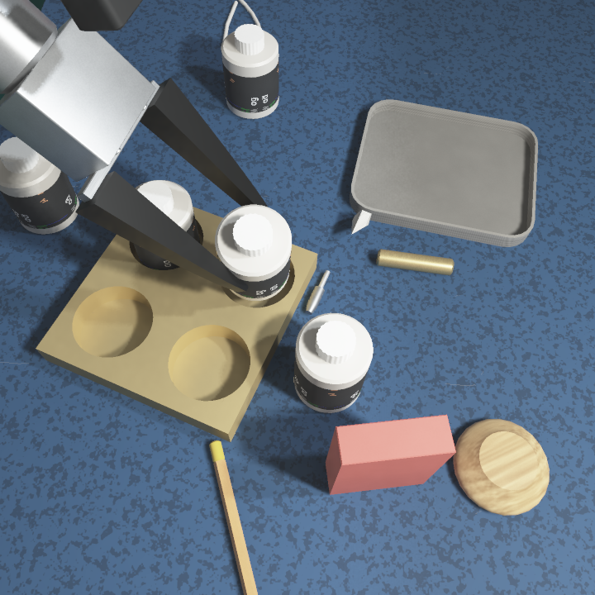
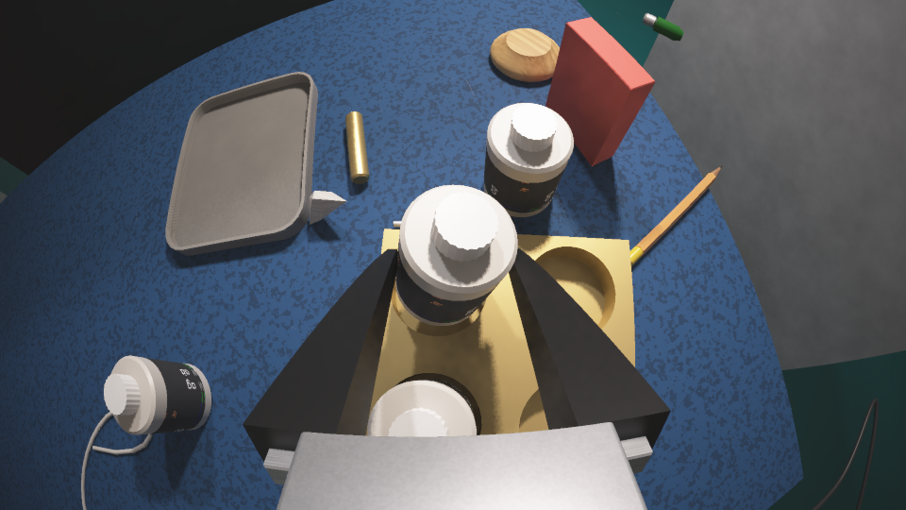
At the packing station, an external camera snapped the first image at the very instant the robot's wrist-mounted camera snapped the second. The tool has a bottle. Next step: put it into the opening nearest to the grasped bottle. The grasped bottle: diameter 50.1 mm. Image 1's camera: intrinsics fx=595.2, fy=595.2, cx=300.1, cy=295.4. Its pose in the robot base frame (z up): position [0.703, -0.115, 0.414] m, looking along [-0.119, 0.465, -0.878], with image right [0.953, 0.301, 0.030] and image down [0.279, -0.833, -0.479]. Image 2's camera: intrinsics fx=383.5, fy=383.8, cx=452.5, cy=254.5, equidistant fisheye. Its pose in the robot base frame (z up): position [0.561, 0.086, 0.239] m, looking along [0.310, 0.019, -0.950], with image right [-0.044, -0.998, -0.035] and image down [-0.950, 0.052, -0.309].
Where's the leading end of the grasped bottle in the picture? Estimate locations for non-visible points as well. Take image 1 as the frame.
(256, 269)
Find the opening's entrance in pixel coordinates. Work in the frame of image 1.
(257, 274)
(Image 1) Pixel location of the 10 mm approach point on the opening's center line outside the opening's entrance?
(256, 267)
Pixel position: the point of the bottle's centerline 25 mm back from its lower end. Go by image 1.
(255, 258)
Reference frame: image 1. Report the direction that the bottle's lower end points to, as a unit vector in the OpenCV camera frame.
[-0.04, 0.27, 0.96]
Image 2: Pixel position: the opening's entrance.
(438, 287)
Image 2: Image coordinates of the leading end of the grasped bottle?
(439, 283)
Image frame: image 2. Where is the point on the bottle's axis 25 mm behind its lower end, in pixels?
(446, 267)
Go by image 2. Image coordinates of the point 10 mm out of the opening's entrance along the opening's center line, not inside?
(437, 283)
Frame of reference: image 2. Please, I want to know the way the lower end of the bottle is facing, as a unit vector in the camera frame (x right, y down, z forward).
[-0.17, 0.39, 0.91]
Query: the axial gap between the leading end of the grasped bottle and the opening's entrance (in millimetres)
9.5
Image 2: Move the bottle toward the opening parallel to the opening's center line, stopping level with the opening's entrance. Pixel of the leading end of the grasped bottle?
(441, 287)
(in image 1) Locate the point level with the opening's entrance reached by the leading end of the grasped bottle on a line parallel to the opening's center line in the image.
(256, 276)
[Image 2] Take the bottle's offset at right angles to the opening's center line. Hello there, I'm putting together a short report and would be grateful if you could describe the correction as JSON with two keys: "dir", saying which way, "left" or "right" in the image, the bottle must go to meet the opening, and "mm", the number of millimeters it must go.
{"dir": "left", "mm": 1.6}
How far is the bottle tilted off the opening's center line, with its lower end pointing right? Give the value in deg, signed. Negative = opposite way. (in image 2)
-12
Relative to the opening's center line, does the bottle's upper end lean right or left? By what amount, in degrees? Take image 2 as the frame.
12° right
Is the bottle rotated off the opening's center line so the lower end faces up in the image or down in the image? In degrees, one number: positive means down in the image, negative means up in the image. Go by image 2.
+5
